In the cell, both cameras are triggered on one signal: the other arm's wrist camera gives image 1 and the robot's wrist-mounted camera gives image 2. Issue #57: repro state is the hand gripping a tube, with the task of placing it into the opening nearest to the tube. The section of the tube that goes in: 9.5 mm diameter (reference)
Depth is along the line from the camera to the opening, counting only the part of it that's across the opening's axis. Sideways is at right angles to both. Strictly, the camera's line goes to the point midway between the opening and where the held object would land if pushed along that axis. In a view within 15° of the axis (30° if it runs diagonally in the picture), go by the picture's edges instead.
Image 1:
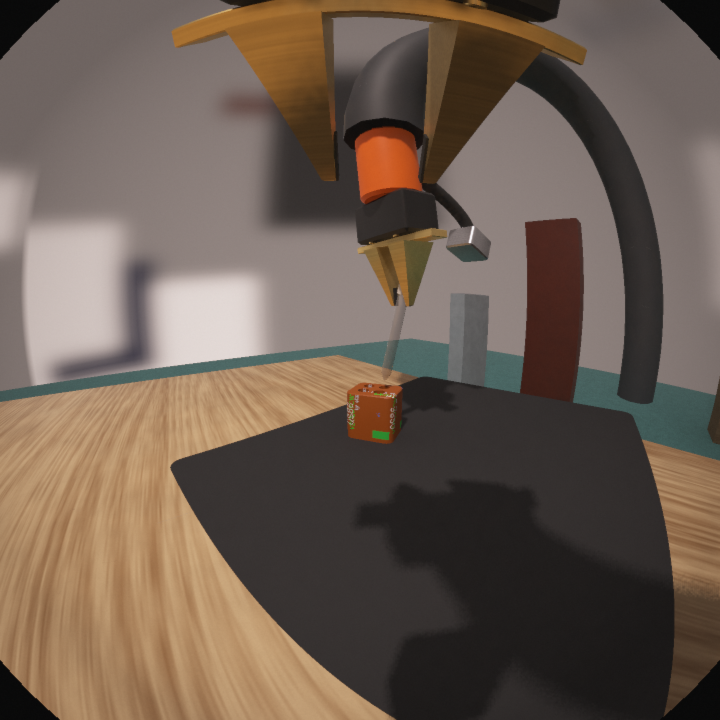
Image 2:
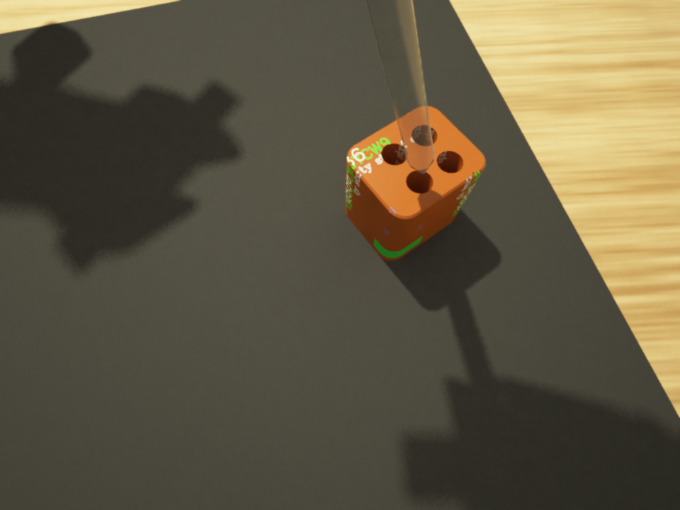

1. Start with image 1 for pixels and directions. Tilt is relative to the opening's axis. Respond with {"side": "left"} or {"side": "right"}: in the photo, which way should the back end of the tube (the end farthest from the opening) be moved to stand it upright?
{"side": "left"}
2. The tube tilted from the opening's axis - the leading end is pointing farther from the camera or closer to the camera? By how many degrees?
13.4° farther
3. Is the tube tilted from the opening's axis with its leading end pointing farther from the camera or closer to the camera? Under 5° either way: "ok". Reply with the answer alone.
farther
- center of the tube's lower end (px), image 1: (384, 380)
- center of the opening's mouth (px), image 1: (384, 387)
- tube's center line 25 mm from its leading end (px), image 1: (389, 357)
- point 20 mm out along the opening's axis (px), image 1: (384, 367)
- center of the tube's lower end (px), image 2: (423, 171)
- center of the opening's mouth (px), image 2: (419, 181)
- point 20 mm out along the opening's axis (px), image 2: (430, 150)
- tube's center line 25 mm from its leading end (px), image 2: (414, 129)
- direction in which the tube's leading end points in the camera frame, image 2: [0.29, 0.34, 0.89]
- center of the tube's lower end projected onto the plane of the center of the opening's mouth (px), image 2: (419, 181)
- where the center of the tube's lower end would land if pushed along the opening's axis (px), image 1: (384, 387)
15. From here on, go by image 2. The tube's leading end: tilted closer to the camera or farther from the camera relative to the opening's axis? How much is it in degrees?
7.0° farther
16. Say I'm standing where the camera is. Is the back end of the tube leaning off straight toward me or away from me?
Toward
